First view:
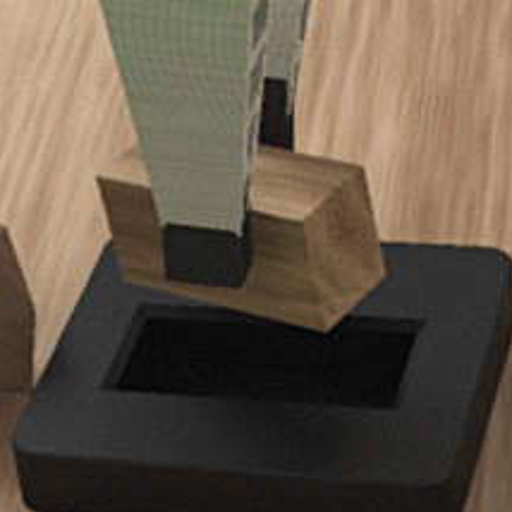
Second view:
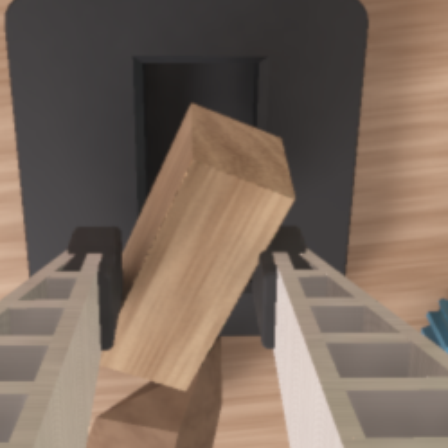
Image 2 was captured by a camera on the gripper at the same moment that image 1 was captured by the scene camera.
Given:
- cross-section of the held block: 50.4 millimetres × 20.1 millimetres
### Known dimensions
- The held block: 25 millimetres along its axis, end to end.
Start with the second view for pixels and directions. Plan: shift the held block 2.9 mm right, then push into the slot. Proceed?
Not yet. Swing the held block's tail end 6° closer to the camera, pivoting on its leading end. Turn it 23° counterclockwise, as seen from its tail end. Then make that move, and slide it straight in.
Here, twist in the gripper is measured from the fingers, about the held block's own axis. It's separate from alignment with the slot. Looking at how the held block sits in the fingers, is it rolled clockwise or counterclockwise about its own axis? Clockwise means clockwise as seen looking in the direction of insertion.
Clockwise
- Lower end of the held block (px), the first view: (252, 279)
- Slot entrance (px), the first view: (264, 354)
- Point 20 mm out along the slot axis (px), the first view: (255, 271)
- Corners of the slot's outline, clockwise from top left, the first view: (145, 308), (417, 324), (391, 403), (111, 384)
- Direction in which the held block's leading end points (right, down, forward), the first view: [0.22, 0.77, 0.59]
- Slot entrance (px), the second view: (200, 182)
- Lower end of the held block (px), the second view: (188, 217)
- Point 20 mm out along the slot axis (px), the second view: (202, 219)
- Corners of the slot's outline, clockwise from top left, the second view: (141, 65), (259, 65), (252, 286), (147, 286)
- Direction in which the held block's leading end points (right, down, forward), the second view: [-0.02, -0.50, 0.86]
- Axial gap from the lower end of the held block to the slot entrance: 16.2 mm
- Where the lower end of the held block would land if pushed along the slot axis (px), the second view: (188, 188)
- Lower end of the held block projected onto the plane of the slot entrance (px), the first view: (260, 345)
